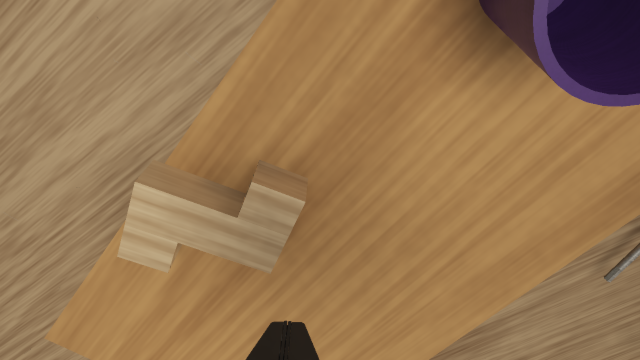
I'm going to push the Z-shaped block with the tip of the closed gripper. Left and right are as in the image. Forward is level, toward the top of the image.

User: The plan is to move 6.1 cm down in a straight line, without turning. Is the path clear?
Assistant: Yes.
